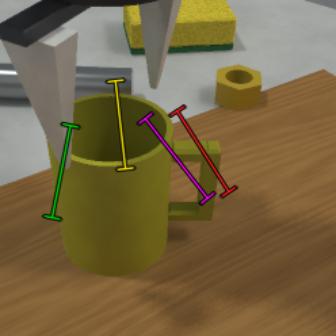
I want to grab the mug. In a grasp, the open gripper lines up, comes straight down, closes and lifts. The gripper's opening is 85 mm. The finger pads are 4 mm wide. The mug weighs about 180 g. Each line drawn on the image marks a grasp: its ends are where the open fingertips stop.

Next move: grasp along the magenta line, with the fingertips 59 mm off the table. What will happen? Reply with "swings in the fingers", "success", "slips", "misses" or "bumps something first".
success
